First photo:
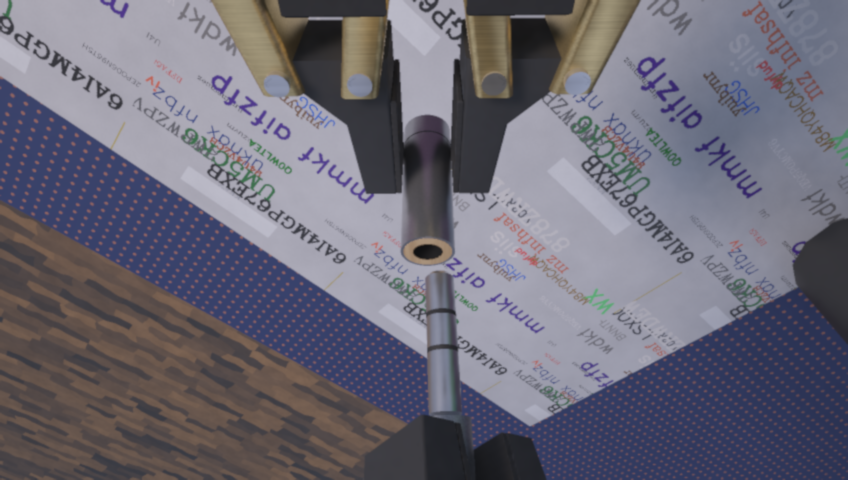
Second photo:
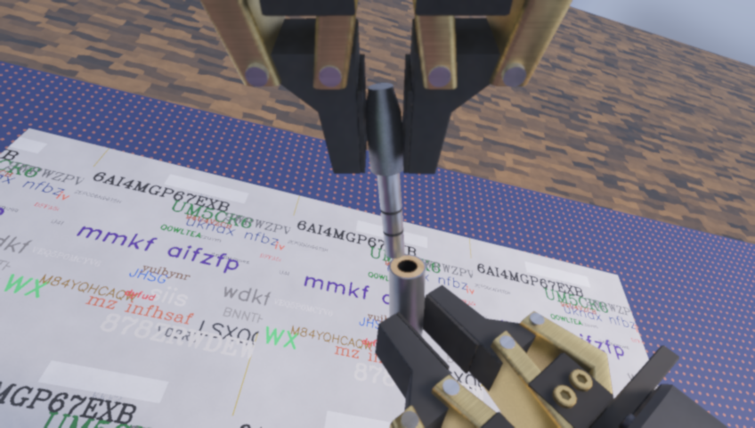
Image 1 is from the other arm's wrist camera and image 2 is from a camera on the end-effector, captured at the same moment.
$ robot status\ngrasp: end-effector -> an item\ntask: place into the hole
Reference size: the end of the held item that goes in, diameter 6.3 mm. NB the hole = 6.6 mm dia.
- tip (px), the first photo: [439, 274]
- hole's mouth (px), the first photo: [427, 251]
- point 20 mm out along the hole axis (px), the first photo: [428, 338]
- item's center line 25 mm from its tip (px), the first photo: [444, 391]
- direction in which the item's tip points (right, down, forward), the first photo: [-0.03, -0.88, 0.48]
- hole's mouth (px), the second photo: [407, 266]
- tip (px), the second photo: [395, 254]
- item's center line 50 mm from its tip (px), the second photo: [381, 96]
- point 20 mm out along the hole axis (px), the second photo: [408, 213]
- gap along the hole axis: 4.0 mm
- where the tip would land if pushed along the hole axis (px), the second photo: [395, 264]
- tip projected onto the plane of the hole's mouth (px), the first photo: [438, 259]

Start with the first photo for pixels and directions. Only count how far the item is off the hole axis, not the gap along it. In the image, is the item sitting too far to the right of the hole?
Yes

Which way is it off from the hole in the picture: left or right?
Right

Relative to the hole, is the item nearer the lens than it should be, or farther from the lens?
Farther

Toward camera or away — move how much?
3.1 mm toward the camera.

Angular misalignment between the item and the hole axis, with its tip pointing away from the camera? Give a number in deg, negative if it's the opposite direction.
-5

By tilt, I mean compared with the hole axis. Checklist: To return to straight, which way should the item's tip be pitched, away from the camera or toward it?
The tip should be pitched 5° away from the camera.
